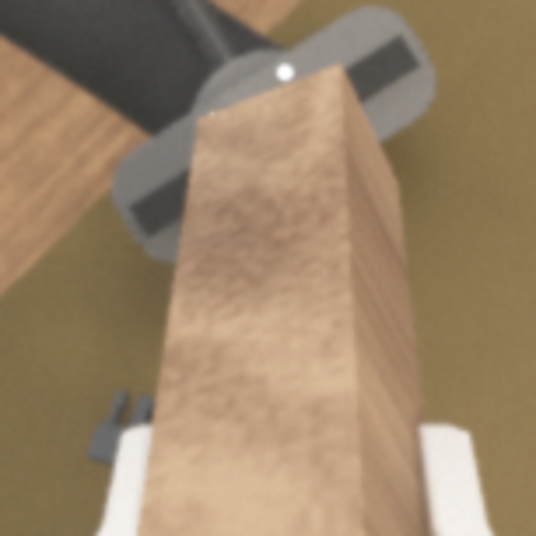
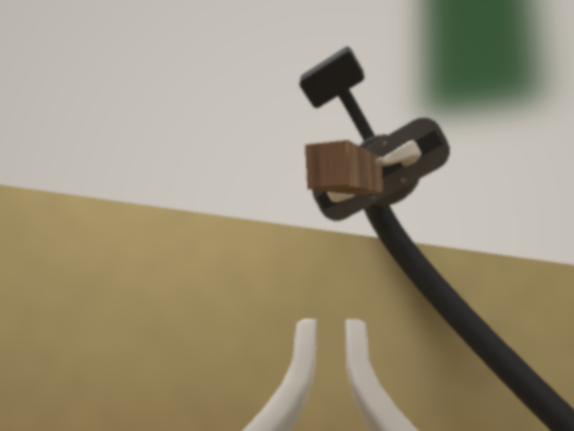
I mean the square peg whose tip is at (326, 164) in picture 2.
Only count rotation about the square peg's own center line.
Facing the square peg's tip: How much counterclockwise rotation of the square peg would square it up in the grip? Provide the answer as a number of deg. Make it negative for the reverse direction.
24
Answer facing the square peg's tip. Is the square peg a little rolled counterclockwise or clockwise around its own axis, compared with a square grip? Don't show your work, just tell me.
clockwise
